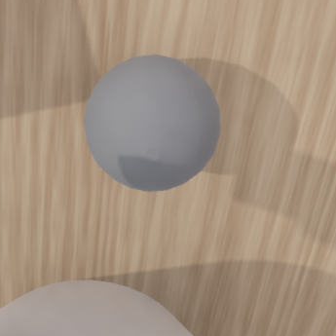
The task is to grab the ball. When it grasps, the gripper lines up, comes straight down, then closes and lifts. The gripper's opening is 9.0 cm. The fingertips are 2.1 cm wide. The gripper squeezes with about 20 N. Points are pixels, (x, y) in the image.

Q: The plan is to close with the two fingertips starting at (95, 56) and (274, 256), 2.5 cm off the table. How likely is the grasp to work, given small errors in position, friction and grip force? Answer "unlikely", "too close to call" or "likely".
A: likely
